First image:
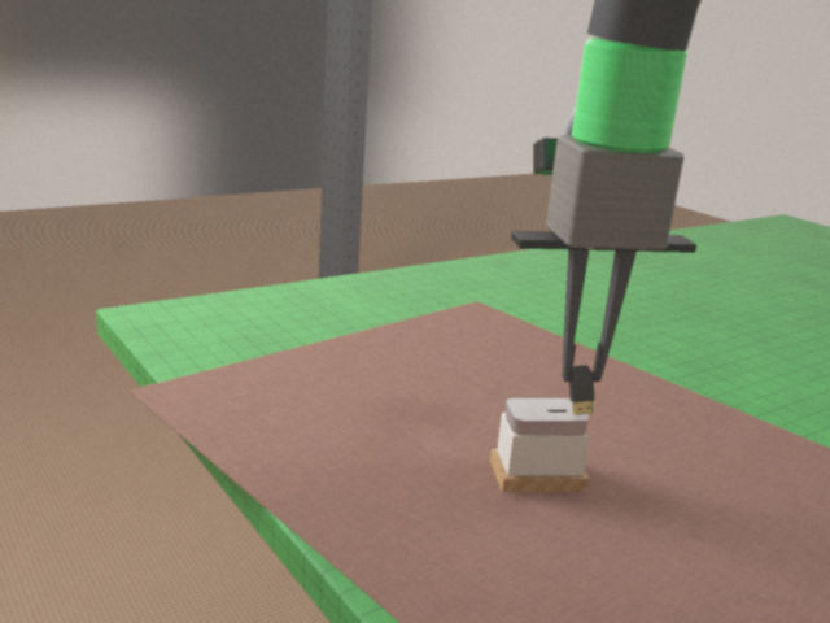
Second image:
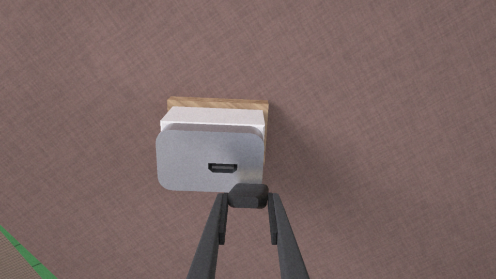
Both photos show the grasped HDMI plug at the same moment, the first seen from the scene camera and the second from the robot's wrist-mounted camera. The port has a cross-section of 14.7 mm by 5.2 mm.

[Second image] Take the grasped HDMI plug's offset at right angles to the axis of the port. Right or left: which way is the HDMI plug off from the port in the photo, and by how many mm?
Right, 16 mm

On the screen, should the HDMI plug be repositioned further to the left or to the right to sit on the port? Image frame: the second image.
It should be repositioned further to the left.

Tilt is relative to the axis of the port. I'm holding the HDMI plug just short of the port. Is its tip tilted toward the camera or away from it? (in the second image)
Away from the camera.

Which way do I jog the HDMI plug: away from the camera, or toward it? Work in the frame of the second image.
toward

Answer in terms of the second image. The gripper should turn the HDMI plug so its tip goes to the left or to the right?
So the tip goes to the left.

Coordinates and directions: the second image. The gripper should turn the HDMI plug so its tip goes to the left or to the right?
So the tip goes to the left.
